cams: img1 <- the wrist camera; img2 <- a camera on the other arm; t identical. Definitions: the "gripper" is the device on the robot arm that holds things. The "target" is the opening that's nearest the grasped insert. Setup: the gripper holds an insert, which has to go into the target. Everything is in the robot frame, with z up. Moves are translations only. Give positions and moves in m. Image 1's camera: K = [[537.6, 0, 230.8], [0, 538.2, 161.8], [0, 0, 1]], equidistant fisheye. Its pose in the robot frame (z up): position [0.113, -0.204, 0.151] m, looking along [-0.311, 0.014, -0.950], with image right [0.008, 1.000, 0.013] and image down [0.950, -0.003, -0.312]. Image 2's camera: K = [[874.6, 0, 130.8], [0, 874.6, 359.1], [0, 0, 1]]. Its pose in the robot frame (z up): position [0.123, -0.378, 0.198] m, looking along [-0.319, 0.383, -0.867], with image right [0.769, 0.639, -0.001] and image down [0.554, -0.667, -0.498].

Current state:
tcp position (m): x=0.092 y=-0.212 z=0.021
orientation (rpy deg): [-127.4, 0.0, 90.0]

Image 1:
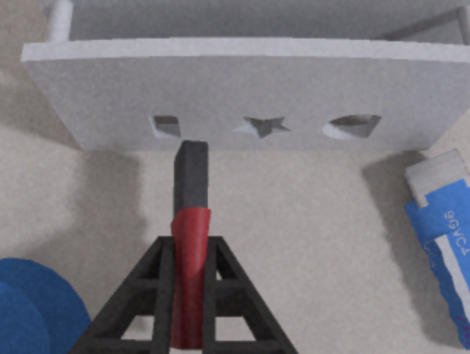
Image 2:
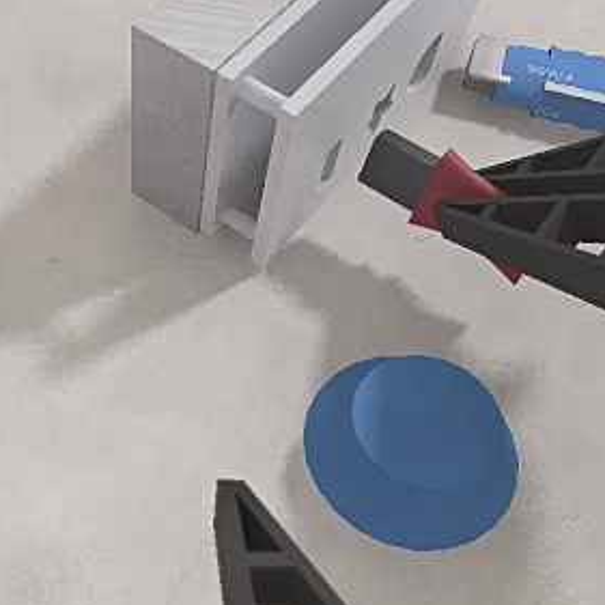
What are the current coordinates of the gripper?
x=0.092 y=-0.212 z=0.021
